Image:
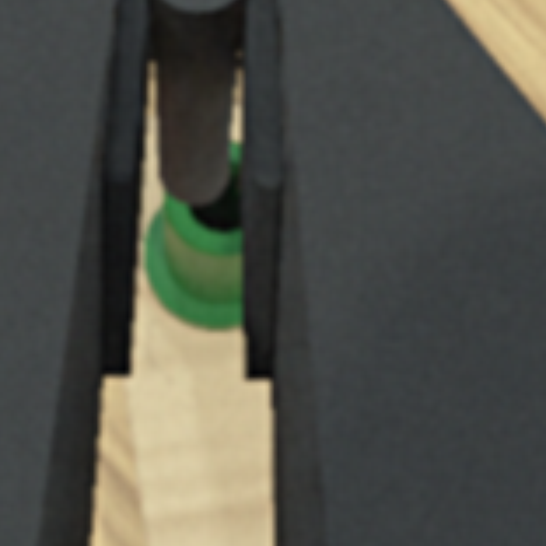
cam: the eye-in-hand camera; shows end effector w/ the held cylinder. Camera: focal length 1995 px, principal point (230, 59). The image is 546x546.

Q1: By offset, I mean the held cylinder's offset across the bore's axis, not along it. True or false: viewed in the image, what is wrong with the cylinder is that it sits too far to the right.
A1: False
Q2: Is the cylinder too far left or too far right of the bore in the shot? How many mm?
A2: Left, 2.5 mm
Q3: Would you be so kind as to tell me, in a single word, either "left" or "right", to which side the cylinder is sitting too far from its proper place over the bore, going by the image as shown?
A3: left
